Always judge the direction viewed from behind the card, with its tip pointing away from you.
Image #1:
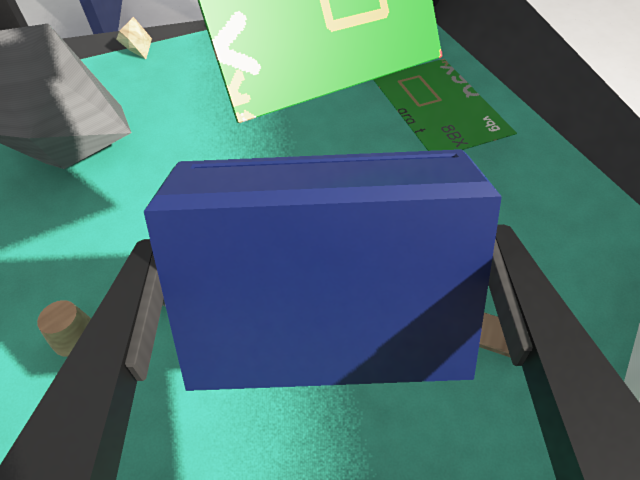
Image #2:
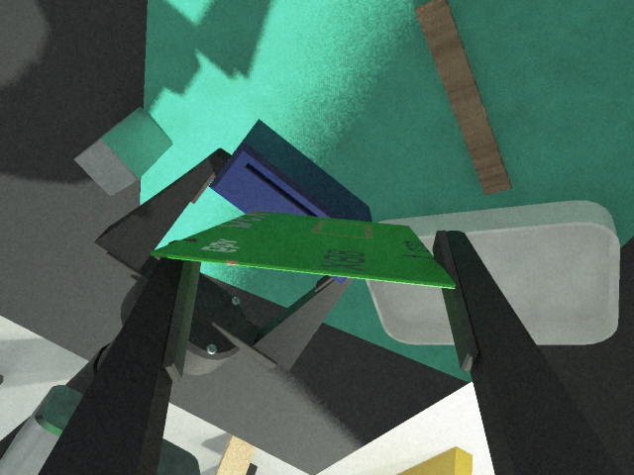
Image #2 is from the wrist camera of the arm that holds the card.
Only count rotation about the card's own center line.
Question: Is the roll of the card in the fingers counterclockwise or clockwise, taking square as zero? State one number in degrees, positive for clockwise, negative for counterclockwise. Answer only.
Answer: +7
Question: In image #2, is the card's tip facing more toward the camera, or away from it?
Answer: away
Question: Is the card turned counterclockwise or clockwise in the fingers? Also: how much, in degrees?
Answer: 7 deg clockwise
